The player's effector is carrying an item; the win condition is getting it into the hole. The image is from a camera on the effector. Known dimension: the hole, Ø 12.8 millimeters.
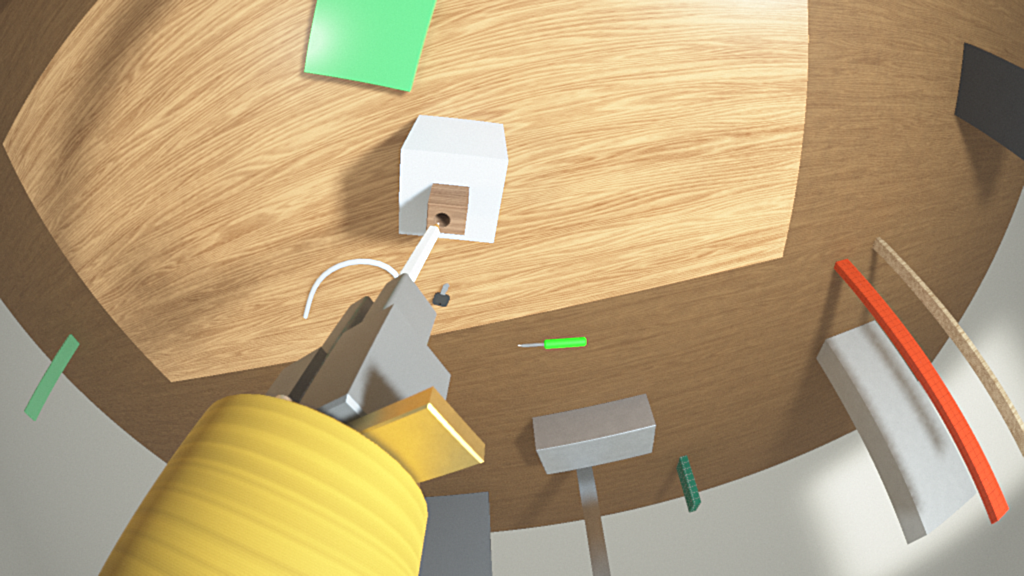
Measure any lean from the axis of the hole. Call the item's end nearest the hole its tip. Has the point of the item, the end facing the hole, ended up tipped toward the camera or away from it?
Away from it
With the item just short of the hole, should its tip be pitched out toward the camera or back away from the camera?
Out toward the camera
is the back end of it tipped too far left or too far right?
left
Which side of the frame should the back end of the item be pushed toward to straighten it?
Right
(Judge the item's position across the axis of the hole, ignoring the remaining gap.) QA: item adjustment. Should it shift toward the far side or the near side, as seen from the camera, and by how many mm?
Far side, 2.2 mm
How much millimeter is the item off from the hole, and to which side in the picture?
2.3 mm to the left
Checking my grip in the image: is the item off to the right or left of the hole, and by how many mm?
Left, 2.3 mm
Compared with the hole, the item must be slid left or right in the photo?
Right
